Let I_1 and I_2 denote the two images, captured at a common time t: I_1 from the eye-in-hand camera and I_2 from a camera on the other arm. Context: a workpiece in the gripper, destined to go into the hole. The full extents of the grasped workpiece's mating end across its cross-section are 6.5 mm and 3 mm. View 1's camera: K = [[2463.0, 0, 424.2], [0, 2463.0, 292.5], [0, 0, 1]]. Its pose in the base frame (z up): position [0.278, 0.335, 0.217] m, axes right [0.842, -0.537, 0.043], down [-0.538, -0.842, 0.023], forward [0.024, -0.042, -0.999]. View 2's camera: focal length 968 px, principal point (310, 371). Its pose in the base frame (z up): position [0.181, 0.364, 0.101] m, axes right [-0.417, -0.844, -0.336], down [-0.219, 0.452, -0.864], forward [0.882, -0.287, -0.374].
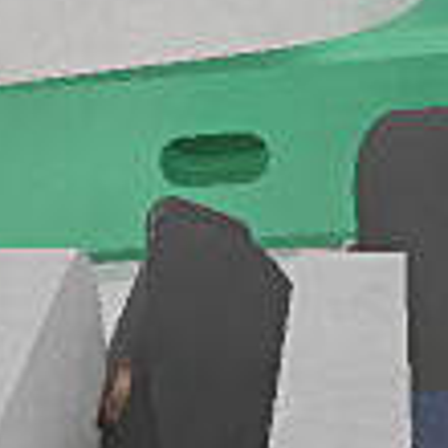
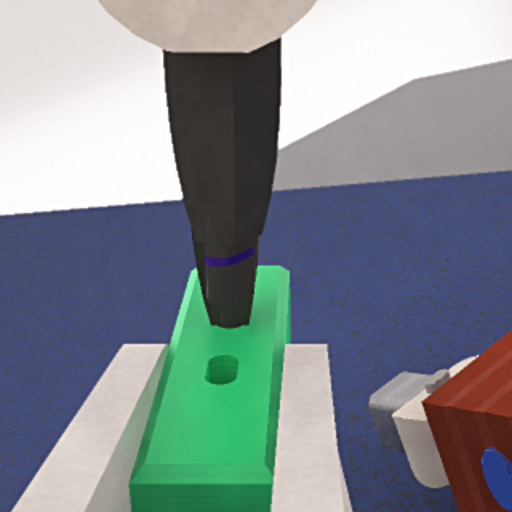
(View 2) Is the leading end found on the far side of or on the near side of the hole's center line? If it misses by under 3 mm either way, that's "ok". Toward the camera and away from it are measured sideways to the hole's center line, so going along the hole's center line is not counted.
ok
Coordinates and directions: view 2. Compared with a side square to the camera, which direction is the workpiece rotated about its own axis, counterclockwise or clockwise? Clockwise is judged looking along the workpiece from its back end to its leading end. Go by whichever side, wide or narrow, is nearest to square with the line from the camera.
clockwise
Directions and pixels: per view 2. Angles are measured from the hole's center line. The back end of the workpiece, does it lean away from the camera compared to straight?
Yes
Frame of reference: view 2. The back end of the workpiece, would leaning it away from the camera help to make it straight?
No
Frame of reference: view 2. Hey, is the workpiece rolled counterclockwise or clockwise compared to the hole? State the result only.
clockwise
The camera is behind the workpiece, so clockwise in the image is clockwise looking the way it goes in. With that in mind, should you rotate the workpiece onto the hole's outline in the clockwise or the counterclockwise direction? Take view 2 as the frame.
Rotate it in the counterclockwise direction.
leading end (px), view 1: (199, 228)
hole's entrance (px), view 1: (214, 160)
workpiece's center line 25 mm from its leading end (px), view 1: (201, 399)
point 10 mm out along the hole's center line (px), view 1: (201, 214)
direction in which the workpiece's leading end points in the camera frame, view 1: [-0.09, -0.36, 0.93]
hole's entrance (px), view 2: (222, 369)
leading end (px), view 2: (231, 295)
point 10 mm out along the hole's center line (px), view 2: (218, 282)
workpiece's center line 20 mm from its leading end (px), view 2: (224, 92)
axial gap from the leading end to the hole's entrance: 8.7 mm
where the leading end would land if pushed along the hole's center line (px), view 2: (234, 371)
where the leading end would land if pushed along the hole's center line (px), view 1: (211, 181)
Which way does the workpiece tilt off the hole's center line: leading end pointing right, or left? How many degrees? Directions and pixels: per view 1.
left, 5 degrees
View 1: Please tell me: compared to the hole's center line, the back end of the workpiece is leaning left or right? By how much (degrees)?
right, 5 degrees
